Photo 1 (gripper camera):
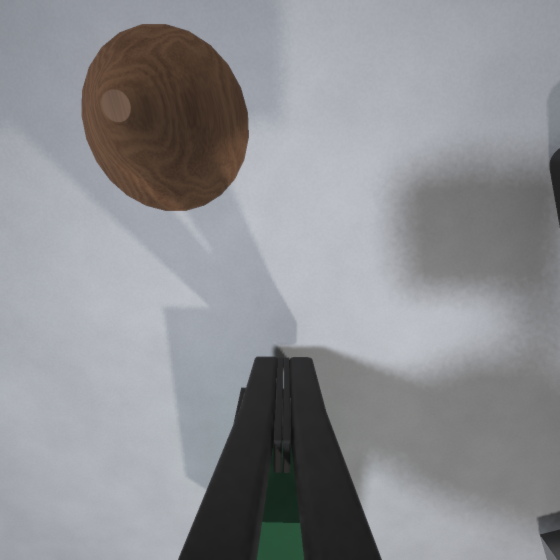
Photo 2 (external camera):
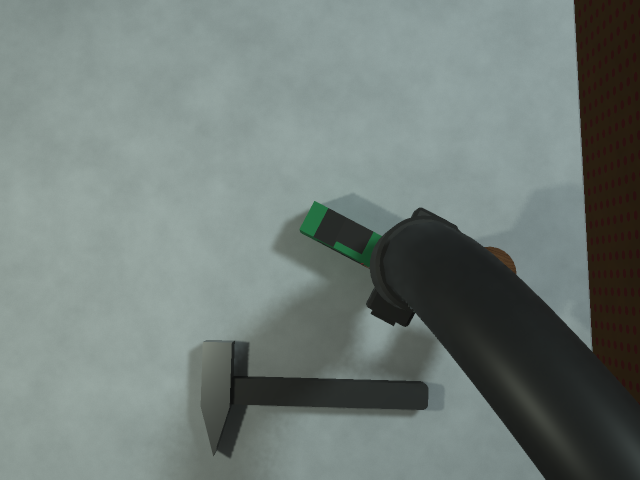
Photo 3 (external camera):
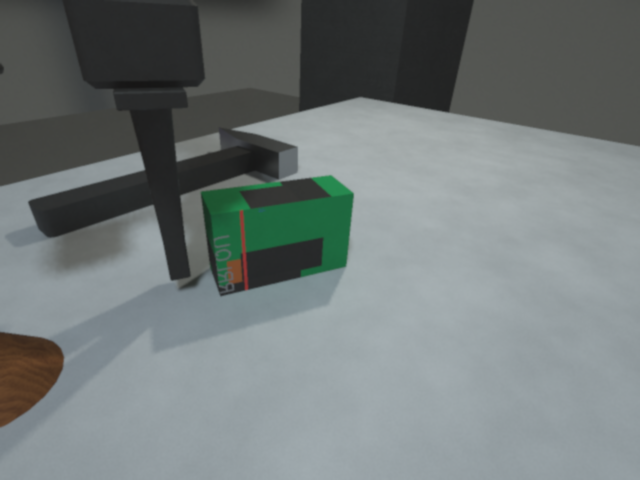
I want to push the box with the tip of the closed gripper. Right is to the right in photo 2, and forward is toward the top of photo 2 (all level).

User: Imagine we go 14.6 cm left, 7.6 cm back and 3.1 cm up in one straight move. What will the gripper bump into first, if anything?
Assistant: The box
